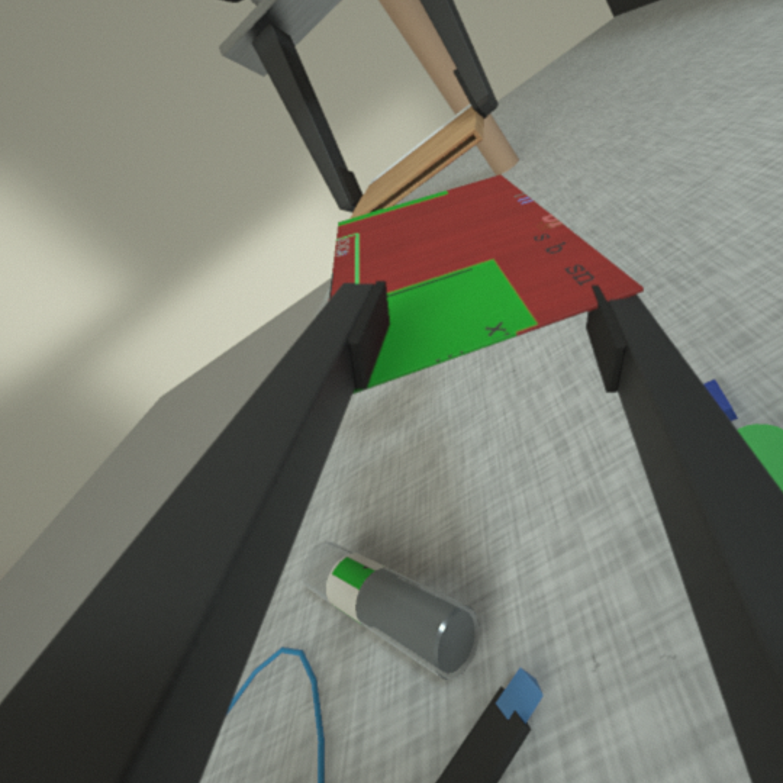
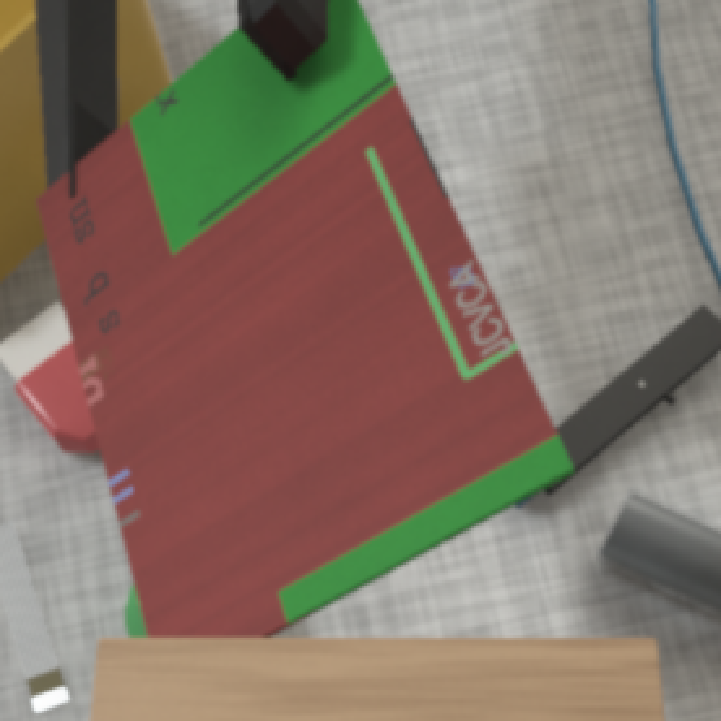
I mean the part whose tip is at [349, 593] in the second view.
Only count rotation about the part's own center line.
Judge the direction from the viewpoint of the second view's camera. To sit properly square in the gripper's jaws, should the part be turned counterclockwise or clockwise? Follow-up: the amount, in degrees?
14° counterclockwise
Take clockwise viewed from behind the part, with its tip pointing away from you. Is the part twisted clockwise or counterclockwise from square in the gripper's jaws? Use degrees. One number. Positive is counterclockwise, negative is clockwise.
14
